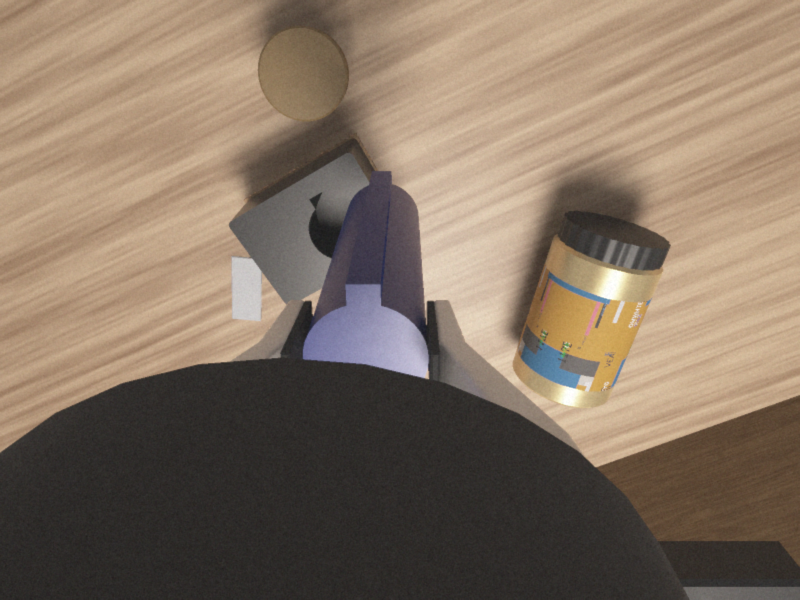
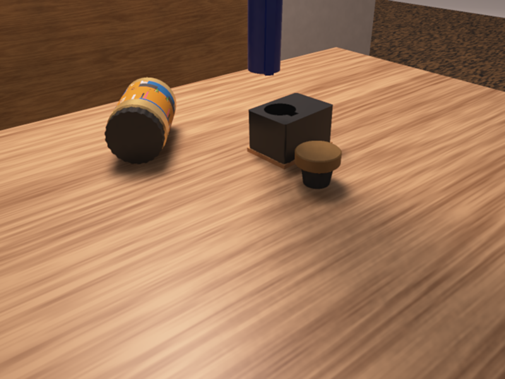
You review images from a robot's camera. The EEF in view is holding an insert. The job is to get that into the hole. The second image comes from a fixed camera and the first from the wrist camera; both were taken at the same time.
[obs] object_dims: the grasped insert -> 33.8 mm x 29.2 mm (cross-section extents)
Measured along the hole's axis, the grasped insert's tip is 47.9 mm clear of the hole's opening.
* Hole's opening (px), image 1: [341, 229]
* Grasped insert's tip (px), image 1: [382, 218]
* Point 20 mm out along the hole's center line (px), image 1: [338, 243]
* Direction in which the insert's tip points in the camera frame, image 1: [0.00, -0.43, 0.90]
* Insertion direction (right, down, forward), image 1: [-0.04, -0.42, 0.91]
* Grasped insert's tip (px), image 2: [264, 69]
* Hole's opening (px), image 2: [279, 109]
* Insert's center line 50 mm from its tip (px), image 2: [265, 10]
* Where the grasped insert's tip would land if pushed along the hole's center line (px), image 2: [264, 119]
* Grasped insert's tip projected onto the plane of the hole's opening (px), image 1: [383, 189]
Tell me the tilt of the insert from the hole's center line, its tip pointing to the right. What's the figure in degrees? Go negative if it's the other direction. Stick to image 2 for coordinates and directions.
-2
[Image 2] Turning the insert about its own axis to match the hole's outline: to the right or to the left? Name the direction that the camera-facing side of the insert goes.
Right
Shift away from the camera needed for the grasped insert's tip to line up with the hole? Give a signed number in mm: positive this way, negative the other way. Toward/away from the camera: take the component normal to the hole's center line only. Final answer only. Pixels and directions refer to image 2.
25.1
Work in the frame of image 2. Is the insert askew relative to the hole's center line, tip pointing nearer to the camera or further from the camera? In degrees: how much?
Nearer, 1°
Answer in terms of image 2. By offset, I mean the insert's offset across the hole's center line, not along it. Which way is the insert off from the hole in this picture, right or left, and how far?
Left, 15.2 mm
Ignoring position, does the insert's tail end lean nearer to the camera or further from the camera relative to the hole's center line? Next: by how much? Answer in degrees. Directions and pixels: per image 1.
Further, 1°
